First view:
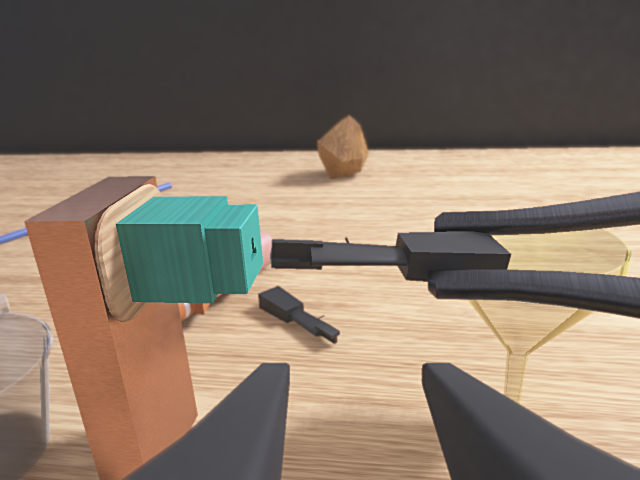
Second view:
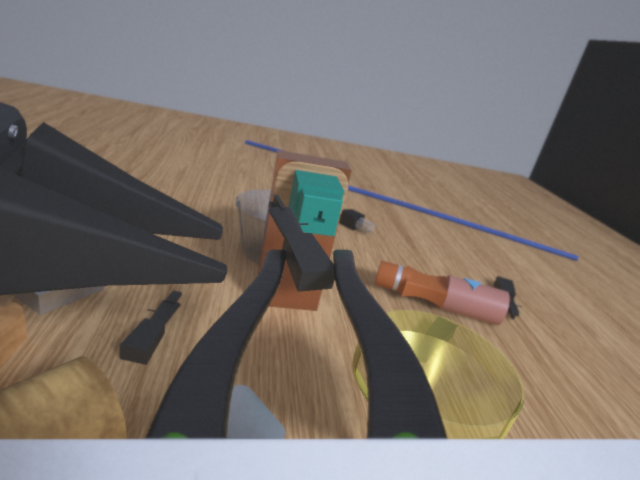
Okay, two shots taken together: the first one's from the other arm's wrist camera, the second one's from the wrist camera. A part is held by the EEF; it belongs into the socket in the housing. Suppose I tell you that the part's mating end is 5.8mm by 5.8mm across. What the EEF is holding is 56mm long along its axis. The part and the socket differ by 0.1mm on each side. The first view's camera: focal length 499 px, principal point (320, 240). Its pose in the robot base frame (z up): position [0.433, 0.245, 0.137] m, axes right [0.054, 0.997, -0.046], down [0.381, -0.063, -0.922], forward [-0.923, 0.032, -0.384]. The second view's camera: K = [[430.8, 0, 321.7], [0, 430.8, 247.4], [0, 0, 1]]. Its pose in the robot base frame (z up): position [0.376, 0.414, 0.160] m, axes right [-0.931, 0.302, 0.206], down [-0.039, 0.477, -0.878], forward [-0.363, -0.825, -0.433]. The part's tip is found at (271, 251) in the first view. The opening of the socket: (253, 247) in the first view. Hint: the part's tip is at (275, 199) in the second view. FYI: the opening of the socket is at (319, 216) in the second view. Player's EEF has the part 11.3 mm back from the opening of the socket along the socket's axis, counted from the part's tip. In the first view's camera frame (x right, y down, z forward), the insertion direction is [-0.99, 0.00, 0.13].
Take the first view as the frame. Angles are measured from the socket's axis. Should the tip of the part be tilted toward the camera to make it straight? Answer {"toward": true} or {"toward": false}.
{"toward": false}
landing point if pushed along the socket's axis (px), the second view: (274, 191)
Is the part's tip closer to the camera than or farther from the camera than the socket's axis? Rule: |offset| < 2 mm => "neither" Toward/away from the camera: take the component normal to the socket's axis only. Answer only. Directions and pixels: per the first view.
closer
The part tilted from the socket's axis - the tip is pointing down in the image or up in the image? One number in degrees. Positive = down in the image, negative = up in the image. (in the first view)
-1
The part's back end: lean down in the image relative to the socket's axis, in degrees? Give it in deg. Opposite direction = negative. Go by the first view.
1
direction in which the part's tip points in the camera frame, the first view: [-0.99, -0.03, -0.17]
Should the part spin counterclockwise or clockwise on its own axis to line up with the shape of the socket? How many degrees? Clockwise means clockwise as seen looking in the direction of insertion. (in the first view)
1° clockwise
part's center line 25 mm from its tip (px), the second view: (291, 231)
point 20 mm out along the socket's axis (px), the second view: (325, 234)
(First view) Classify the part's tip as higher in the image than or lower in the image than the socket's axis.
lower
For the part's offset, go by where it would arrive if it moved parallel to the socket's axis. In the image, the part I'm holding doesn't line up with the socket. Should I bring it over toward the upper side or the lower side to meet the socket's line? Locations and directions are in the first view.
upper
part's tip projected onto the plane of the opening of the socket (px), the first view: (224, 251)
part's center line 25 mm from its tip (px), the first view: (375, 254)
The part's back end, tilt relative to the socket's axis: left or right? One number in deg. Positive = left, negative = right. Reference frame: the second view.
-11
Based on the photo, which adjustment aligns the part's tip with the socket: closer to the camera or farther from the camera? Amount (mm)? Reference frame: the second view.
18.2 mm farther
